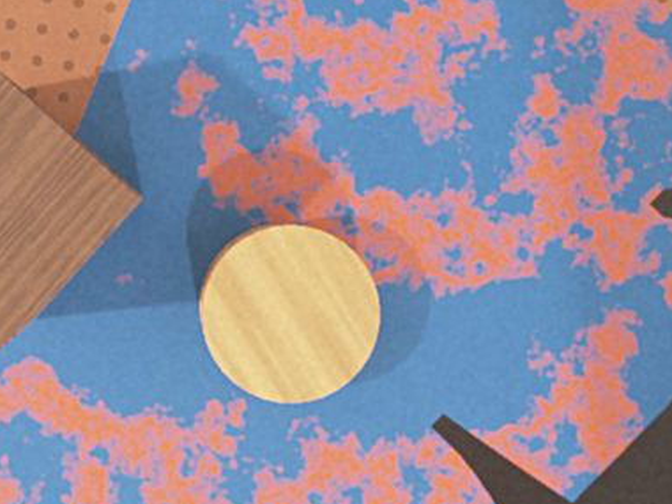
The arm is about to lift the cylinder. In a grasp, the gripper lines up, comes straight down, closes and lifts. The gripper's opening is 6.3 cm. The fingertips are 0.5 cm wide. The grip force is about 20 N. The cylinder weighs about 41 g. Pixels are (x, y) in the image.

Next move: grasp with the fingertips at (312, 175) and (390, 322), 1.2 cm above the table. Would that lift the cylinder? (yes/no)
no
